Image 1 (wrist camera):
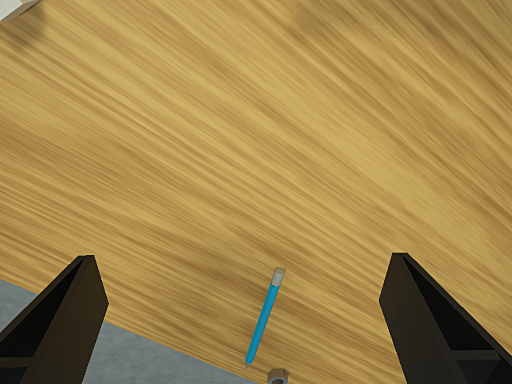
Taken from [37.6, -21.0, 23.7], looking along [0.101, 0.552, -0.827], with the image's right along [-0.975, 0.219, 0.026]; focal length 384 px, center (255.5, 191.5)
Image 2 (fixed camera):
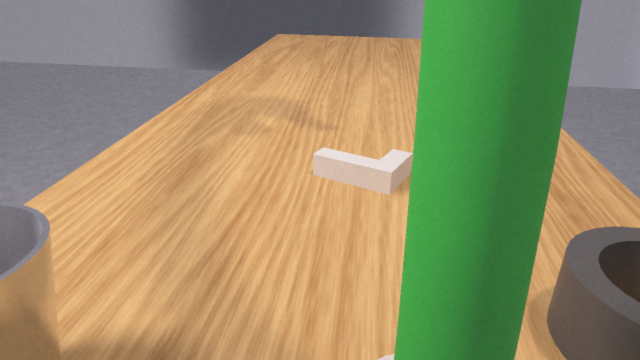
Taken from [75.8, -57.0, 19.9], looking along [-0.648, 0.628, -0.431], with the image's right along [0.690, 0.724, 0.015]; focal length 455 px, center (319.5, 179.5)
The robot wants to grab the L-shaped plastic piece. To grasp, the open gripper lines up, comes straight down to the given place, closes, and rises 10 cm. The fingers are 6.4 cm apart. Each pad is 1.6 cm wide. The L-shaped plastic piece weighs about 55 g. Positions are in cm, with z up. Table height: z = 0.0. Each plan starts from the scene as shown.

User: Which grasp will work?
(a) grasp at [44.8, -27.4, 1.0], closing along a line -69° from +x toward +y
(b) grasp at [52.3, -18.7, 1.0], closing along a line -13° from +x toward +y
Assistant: (a)

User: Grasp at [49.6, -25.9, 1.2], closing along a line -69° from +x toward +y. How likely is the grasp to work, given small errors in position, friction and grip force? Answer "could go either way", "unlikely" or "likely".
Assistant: likely

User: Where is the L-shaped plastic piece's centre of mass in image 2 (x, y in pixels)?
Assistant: [366, 169]

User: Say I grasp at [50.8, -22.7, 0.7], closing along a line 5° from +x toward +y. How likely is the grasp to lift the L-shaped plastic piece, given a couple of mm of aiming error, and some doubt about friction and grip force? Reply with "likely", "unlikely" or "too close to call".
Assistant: likely

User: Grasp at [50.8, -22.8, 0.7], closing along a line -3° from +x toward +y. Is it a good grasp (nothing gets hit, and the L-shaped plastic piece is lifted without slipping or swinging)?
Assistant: Yes.

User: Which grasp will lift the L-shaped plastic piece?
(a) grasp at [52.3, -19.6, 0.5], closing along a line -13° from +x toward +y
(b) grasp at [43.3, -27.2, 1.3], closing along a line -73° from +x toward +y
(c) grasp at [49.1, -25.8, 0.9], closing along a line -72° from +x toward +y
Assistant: (c)

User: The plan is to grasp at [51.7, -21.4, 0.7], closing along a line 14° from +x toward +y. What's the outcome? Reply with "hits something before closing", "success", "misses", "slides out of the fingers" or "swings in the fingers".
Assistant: success
